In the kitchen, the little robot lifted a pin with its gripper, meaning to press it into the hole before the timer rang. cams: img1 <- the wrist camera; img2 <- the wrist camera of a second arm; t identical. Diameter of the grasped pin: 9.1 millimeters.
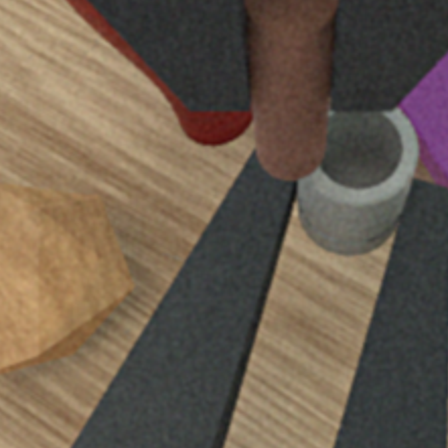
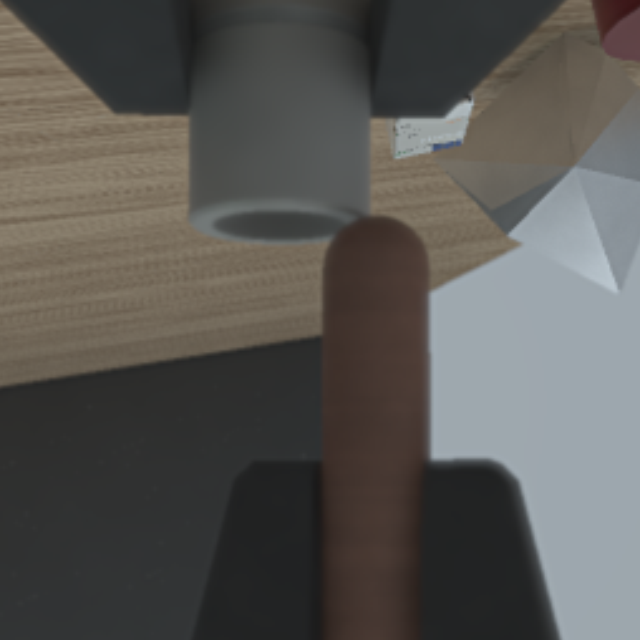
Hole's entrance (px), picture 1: [358, 147]
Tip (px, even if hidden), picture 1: [290, 158]
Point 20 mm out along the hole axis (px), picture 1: [370, 77]
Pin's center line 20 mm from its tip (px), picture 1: [290, 90]
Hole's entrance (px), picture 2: [279, 226]
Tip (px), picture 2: [376, 217]
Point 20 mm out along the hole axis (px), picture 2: [278, 451]
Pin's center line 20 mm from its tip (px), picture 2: [376, 451]
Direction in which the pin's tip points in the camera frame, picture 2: [0.00, -1.00, 0.09]
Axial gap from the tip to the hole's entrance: 0.02 cm
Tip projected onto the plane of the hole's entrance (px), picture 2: [376, 215]
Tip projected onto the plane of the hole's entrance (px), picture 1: [290, 159]

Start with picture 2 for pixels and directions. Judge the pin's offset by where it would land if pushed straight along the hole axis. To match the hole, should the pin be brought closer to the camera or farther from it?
Farther

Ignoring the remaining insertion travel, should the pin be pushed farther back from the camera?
Yes.

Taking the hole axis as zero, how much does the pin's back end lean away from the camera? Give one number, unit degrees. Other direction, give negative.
0
